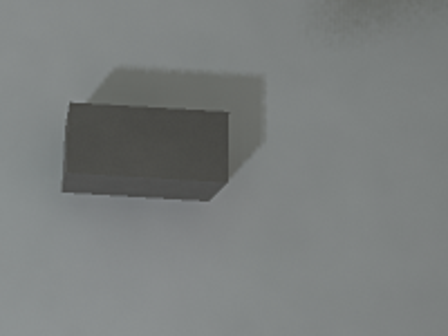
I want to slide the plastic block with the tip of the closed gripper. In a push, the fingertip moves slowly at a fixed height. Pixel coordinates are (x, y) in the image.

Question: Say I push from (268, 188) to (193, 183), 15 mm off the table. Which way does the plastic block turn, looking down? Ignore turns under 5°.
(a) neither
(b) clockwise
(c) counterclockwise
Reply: b
